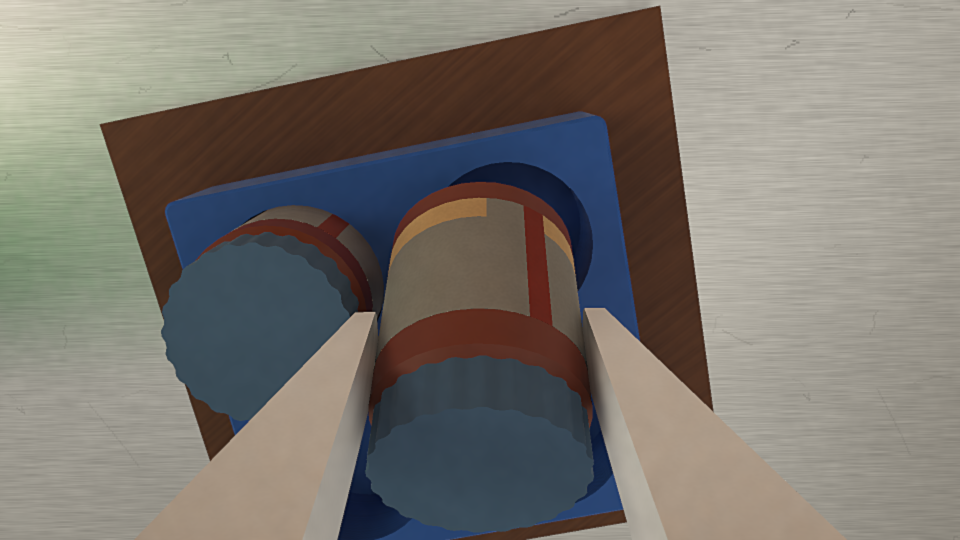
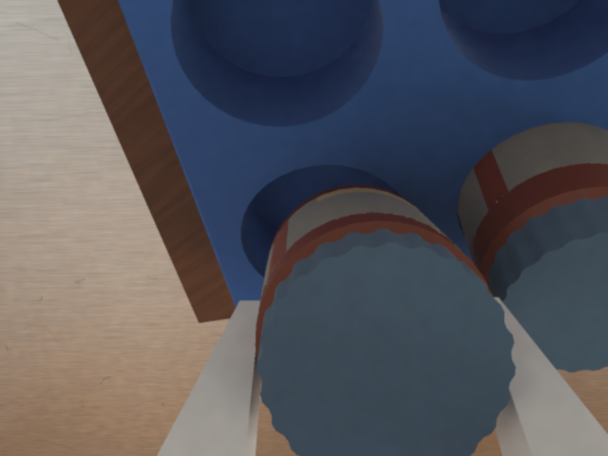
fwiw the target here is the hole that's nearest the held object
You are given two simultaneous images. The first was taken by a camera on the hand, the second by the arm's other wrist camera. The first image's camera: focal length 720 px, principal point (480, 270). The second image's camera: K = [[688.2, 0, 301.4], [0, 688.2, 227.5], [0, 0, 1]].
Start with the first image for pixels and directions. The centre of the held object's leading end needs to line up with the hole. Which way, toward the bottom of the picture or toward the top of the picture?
Down
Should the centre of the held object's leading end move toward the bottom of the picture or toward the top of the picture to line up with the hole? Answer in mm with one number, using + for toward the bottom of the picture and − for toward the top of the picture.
2.0
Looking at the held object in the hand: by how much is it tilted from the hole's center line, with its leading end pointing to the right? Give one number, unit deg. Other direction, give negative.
0
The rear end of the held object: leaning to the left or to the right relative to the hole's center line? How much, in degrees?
0°
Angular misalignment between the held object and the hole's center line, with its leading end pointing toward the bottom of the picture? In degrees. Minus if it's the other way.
-28
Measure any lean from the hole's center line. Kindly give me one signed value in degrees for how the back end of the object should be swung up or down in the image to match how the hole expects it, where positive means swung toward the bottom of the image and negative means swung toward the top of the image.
-28°
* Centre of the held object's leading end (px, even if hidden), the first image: (482, 250)
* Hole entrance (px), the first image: (507, 247)
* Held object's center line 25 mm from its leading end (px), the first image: (481, 317)
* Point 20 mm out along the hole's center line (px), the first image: (510, 264)
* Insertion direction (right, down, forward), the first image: [0.00, -0.25, 0.97]
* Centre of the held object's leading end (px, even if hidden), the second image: (354, 270)
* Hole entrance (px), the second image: (326, 236)
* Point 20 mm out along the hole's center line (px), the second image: (328, 284)
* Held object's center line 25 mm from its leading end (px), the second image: (363, 296)
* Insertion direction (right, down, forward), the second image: [-0.01, -0.63, 0.78]
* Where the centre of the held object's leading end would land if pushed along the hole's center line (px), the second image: (351, 241)
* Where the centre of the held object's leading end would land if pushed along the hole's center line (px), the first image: (482, 240)
